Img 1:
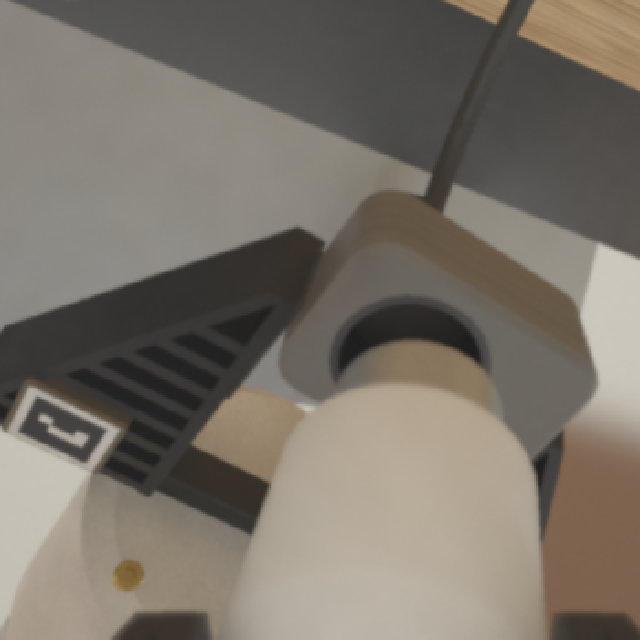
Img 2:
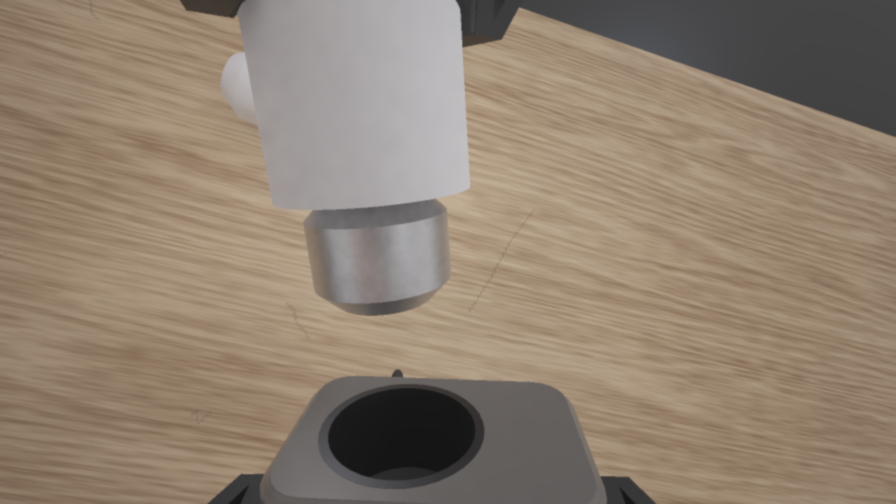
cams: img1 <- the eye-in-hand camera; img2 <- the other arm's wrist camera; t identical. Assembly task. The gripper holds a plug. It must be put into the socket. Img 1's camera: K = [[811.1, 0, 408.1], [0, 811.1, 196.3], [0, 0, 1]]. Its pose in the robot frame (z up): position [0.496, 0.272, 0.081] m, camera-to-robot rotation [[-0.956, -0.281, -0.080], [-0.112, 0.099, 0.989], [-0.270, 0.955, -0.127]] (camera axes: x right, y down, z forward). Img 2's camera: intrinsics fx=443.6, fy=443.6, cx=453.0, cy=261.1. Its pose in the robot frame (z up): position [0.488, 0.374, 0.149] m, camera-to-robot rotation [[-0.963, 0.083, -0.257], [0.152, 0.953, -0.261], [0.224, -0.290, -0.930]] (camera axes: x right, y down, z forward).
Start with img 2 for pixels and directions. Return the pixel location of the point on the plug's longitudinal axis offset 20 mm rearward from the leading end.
(368, 143)
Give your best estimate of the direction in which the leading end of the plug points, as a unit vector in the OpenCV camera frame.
[0.07, 0.96, 0.28]
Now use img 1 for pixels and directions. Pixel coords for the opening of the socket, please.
(409, 364)
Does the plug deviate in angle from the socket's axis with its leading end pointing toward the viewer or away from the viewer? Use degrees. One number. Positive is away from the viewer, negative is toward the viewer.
2
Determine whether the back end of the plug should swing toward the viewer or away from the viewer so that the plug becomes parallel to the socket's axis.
Away
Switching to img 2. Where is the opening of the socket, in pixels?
(402, 427)
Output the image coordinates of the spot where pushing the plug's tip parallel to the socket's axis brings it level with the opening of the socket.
(389, 397)
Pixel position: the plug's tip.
(386, 297)
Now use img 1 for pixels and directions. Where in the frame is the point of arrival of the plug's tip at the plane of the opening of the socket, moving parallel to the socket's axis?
(420, 317)
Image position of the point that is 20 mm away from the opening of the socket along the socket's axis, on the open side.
(406, 479)
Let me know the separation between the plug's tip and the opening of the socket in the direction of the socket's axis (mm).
15
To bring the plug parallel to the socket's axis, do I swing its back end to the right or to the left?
Right
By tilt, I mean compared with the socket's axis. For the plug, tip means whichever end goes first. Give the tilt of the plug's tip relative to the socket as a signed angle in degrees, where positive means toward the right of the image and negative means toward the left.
+5°
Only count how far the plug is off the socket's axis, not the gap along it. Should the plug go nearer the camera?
No
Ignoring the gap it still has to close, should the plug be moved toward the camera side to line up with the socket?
No
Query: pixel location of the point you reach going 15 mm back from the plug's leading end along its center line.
(404, 498)
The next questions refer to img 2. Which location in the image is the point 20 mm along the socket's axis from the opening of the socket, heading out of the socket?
(400, 278)
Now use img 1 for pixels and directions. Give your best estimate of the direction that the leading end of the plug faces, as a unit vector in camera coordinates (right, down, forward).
[0.10, -0.40, 0.91]
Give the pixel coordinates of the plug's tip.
(419, 396)
